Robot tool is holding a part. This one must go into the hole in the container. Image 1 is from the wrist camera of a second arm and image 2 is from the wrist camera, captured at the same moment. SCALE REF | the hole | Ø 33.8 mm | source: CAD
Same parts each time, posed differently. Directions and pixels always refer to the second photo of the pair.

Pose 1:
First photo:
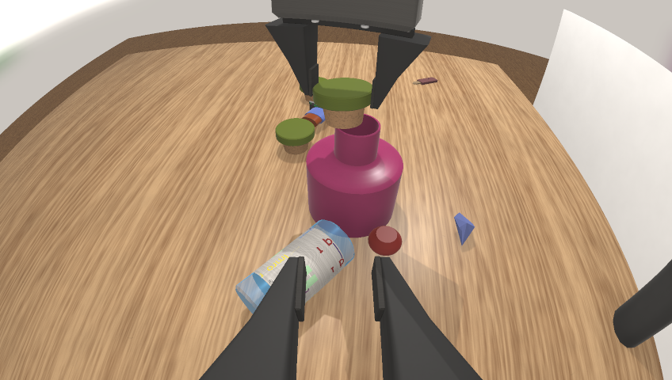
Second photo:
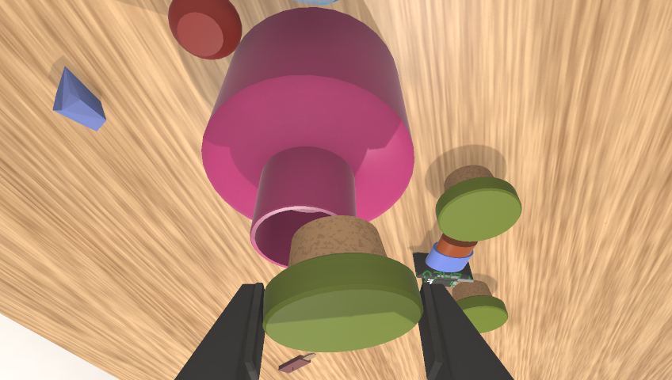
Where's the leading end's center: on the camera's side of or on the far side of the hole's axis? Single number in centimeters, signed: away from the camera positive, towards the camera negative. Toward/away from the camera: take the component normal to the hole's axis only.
-0.33

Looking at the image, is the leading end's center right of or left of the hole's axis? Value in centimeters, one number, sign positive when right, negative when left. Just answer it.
1.08
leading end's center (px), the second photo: [335, 241]
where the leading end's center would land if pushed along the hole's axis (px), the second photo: [335, 236]
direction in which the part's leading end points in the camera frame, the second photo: [-0.09, -0.76, 0.65]
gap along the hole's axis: 0.22 cm

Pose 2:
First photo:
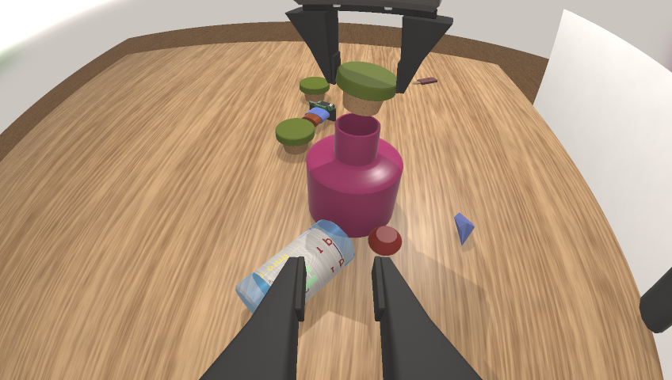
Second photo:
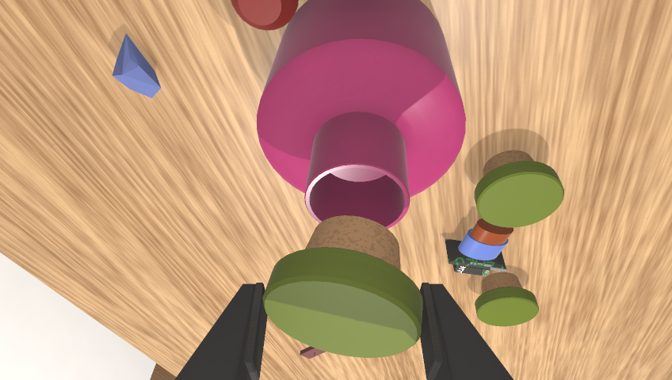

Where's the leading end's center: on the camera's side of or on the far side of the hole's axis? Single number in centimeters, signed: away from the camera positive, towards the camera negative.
0.56
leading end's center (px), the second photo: [355, 244]
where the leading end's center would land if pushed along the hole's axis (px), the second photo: [356, 213]
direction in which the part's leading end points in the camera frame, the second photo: [0.20, -0.71, 0.68]
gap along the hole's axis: 1.40 cm

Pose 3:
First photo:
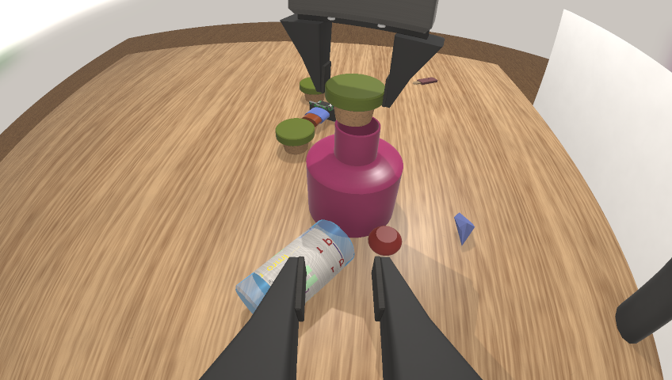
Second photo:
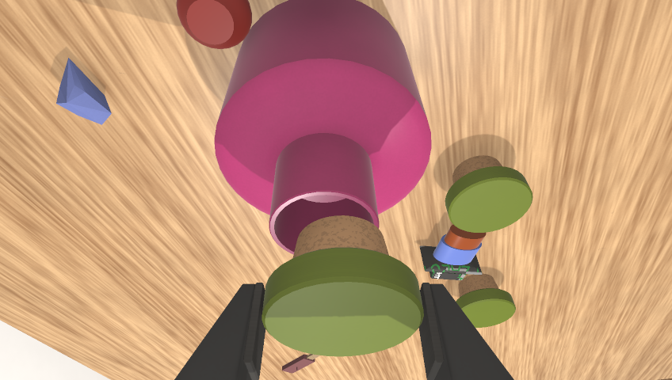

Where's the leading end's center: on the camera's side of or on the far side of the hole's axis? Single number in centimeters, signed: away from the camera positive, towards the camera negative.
0.45

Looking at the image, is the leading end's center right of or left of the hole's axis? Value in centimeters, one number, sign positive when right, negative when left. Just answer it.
0.54
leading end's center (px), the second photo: [340, 244]
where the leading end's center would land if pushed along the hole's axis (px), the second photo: [340, 237]
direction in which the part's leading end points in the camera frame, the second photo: [-0.02, -0.70, 0.71]
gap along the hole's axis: 0.31 cm
